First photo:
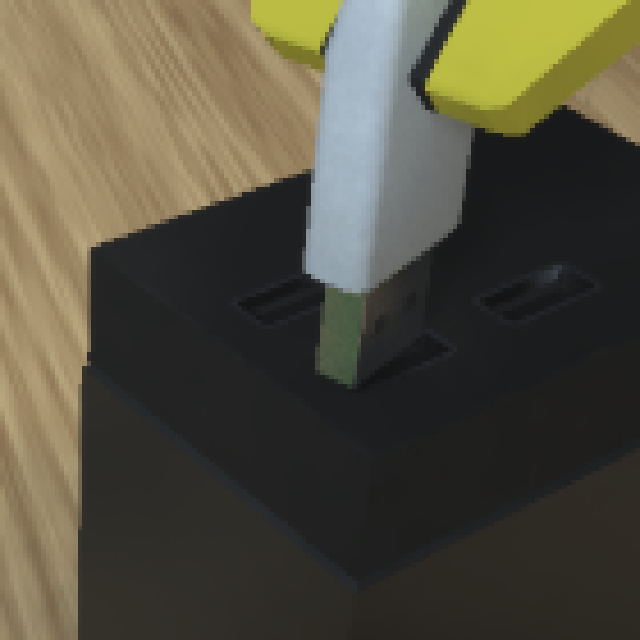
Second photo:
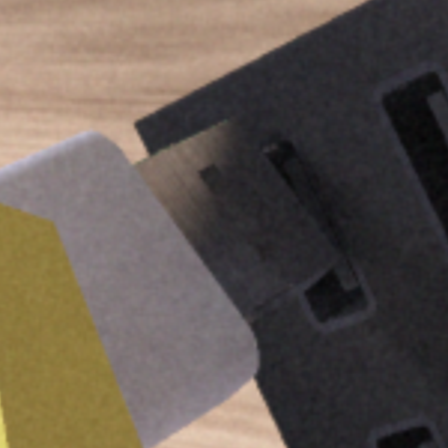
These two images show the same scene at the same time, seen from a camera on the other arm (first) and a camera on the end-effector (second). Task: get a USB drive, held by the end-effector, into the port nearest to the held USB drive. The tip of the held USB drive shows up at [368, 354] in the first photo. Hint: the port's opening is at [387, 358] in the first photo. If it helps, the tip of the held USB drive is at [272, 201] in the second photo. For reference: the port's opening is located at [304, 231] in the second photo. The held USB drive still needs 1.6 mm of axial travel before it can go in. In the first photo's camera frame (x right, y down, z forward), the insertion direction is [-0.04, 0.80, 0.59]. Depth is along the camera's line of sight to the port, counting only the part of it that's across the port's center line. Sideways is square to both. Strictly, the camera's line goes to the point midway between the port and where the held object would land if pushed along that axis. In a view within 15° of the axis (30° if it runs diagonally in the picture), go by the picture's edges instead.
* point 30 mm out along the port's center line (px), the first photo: [424, 80]
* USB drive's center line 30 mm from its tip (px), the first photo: [405, 71]
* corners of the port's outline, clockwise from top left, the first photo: [322, 366], [417, 326], [452, 350], [357, 392]
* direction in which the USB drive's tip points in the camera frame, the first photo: [-0.05, 0.81, 0.59]
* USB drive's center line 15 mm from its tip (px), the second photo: [127, 279]
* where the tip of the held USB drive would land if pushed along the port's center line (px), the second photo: [286, 194]
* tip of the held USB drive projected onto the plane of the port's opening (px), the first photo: [366, 368]

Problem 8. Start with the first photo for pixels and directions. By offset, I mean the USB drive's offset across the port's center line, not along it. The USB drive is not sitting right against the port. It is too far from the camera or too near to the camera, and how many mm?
Too near to the camera, by 2 mm.

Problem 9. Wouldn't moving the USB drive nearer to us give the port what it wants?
No

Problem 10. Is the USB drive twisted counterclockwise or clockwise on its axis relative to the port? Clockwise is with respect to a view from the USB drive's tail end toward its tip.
counterclockwise

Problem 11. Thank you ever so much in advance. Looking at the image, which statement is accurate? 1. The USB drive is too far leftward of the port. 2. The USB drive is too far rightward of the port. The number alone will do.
1

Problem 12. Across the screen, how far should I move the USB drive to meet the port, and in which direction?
2 mm to the right
